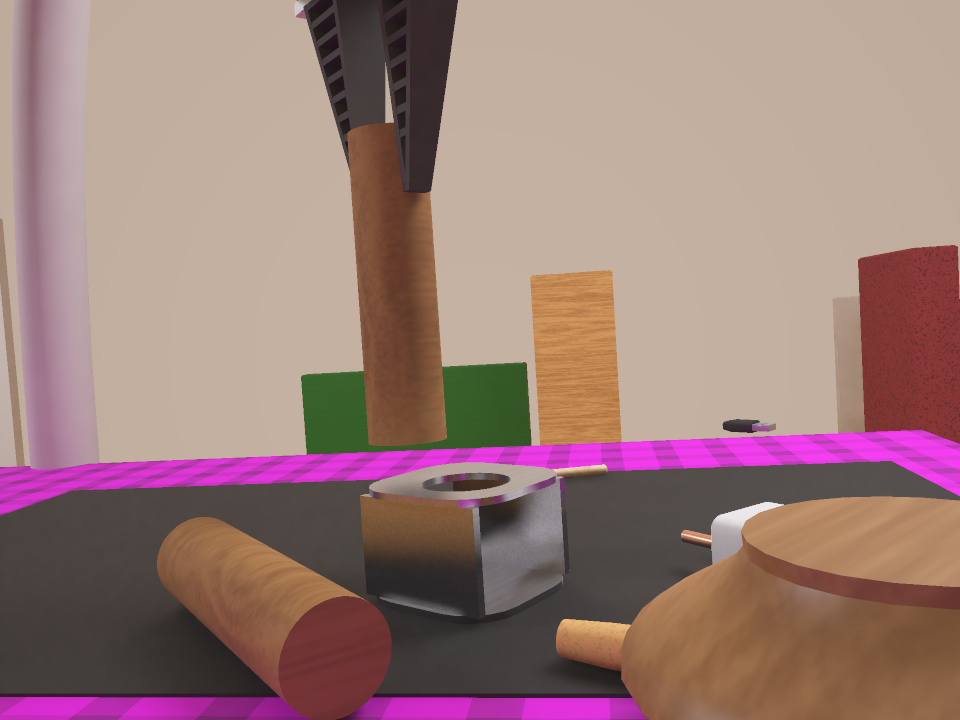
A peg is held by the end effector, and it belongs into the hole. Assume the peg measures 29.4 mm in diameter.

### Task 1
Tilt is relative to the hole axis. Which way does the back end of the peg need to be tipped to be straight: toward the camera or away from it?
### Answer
The back end needs to be tipped toward the camera.

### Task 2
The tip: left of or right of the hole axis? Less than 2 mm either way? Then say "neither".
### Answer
Left

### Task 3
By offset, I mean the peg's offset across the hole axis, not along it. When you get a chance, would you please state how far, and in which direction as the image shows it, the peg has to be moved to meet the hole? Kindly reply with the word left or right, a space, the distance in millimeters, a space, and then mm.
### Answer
right 19.5 mm

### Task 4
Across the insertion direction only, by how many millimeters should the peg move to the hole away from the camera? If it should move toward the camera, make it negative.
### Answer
-34.5 mm

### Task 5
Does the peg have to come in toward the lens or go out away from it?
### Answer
in
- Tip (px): (407, 440)
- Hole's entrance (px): (465, 481)
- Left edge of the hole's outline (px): (420, 485)
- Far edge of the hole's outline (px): (463, 473)
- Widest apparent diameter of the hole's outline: 90 px
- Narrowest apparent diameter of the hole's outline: 18 px
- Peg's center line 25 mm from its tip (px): (403, 374)
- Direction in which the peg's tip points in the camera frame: [0.07, 1.00, 0.02]
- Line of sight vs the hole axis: 79 degrees
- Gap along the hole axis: 10.3 mm
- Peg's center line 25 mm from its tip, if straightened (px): (403, 374)
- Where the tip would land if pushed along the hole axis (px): (409, 467)
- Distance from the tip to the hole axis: 39.7 mm
